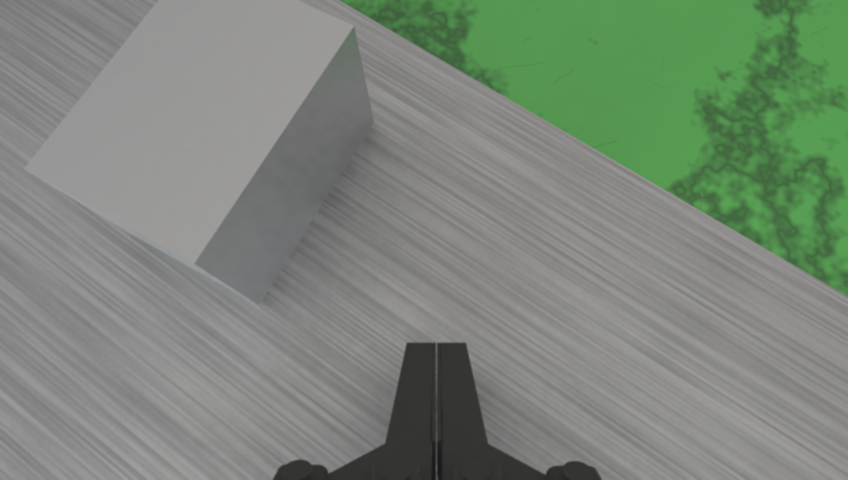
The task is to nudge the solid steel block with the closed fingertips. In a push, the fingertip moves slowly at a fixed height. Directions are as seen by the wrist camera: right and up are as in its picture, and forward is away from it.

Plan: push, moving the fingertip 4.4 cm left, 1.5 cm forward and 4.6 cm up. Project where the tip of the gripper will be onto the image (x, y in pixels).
[262, 180]

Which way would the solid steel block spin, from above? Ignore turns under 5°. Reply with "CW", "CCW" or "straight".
straight
